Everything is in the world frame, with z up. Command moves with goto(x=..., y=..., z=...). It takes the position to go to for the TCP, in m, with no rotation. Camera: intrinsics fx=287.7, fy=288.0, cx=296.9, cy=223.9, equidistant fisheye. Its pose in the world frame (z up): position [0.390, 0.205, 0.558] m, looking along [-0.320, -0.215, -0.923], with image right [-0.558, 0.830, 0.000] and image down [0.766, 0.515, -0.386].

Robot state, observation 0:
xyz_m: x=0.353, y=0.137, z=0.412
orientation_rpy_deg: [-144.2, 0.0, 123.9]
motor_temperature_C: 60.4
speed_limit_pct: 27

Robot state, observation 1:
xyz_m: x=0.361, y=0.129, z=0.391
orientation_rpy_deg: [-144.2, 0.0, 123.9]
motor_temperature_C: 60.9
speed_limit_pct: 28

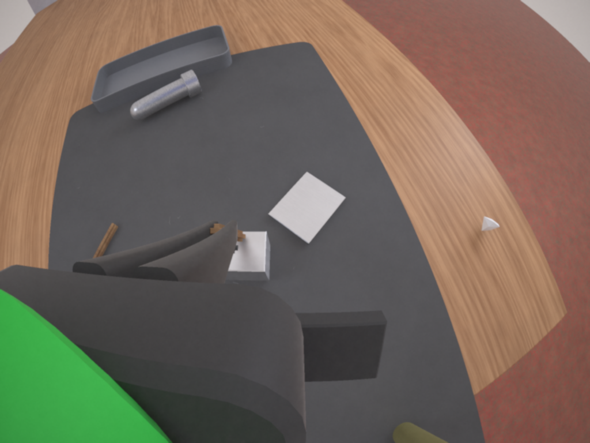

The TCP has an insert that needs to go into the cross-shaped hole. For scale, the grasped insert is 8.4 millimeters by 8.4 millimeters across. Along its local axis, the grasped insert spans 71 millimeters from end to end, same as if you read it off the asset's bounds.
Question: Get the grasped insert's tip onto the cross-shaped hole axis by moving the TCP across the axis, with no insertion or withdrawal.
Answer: goto(x=0.372, y=0.128, z=0.391)
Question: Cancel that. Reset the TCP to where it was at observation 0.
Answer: goto(x=0.353, y=0.137, z=0.412)
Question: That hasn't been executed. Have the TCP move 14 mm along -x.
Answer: goto(x=0.347, y=0.129, z=0.391)
